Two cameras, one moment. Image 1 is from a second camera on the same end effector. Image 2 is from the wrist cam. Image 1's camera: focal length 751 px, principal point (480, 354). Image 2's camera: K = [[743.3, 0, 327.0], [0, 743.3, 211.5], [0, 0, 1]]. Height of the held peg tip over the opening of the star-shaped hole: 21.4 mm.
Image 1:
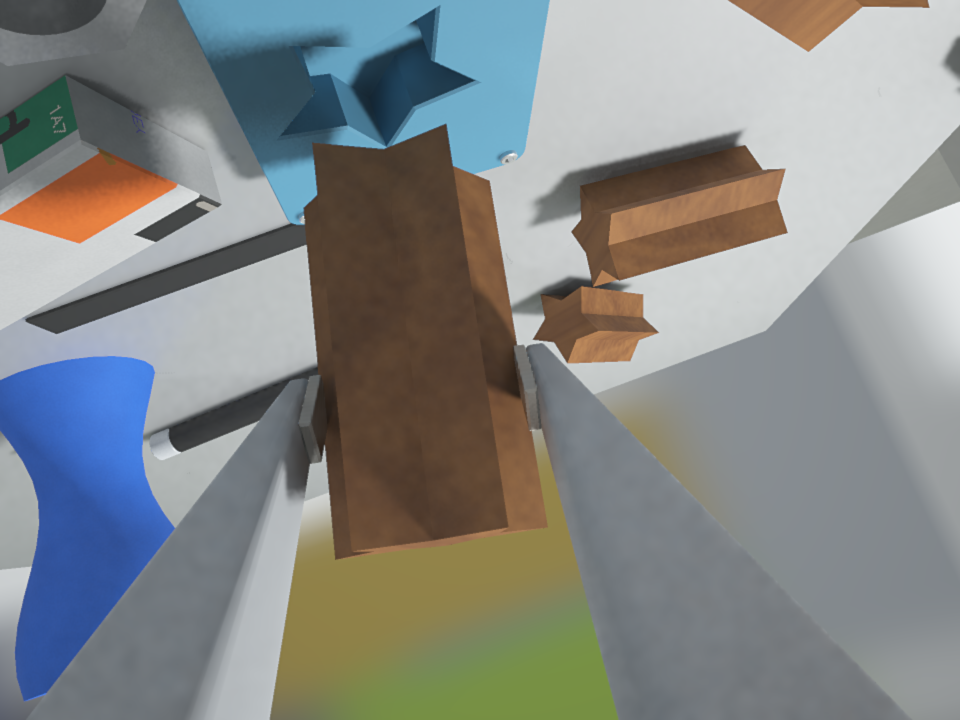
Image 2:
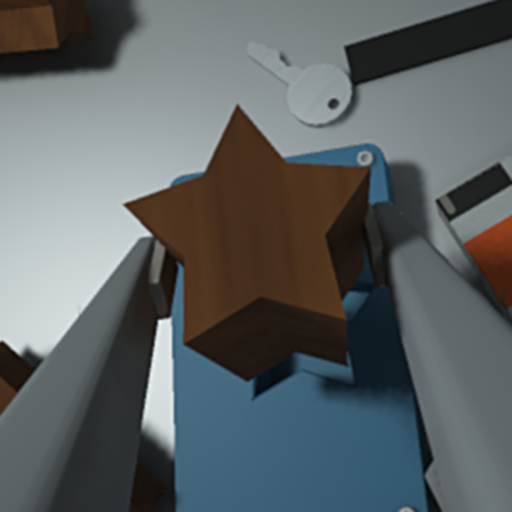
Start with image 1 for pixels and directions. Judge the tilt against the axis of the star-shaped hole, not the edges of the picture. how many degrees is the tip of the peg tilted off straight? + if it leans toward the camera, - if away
-2.0°
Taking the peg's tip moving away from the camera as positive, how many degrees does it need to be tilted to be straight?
-2.0°
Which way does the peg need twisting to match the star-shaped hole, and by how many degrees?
Clockwise, 3.0°
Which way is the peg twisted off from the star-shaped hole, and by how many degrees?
Counterclockwise, 3.0°
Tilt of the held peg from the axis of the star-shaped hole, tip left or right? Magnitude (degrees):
right, 10.6°
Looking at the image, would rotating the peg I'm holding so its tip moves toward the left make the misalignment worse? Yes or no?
No
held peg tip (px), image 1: (392, 179)
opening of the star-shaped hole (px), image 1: (376, 90)
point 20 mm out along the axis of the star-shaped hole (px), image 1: (404, 168)
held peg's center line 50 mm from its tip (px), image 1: (421, 408)
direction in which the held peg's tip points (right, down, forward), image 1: [-0.15, -0.95, 0.27]
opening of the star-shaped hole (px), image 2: (298, 321)
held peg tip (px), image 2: (288, 305)
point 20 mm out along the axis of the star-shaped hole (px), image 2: (278, 309)
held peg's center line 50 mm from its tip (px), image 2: (268, 260)
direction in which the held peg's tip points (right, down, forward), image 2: [0.03, 0.30, 0.95]
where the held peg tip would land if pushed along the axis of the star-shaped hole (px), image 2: (308, 318)
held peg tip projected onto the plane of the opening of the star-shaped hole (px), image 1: (363, 94)
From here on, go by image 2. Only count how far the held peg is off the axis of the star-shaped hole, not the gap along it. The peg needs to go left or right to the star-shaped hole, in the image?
Left
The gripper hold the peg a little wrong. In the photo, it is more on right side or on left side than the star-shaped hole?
Right side
